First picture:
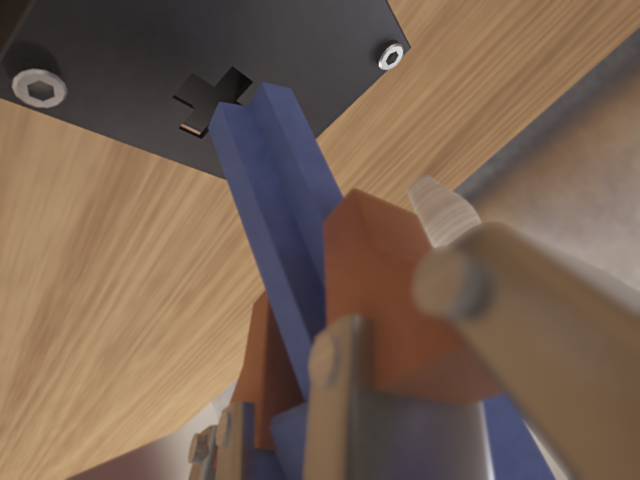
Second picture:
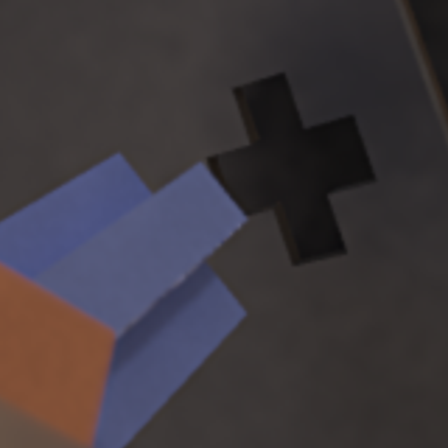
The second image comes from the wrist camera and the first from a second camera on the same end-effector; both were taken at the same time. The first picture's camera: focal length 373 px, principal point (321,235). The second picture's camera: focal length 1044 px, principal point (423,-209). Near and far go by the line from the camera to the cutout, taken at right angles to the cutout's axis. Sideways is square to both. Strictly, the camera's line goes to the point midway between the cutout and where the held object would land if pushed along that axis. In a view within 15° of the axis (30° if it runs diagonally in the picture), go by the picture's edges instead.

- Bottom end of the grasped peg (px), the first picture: (256,120)
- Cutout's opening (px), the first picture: (215,105)
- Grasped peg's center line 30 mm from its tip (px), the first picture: (315,261)
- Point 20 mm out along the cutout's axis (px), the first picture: (254,173)
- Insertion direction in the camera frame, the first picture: [-0.48, -0.79, 0.40]
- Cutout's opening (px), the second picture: (288,169)
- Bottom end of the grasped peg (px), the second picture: (159,253)
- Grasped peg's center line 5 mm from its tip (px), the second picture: (126,280)
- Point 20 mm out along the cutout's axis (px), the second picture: (154,267)
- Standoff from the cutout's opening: 12 mm
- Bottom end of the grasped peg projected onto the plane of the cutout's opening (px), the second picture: (239,195)
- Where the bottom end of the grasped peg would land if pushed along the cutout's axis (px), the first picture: (231,80)
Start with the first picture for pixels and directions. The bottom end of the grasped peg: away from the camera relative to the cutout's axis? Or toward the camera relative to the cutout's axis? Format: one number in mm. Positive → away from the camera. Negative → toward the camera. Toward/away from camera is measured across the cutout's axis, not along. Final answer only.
-4
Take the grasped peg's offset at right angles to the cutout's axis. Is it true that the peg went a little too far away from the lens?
No
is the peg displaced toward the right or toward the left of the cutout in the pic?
toward the right
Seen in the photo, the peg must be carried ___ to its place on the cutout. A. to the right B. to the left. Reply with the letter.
B
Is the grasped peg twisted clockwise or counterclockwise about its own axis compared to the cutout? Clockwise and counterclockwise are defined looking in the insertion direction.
Counterclockwise
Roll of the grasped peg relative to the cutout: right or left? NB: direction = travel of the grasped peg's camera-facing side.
Left
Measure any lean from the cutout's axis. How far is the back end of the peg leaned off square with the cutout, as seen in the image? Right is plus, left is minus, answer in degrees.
-7°
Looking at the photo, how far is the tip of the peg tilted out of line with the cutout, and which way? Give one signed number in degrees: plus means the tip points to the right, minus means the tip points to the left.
7°
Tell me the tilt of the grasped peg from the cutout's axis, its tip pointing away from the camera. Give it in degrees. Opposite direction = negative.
-3
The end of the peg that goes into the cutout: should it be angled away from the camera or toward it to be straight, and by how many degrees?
Away from the camera, 3°
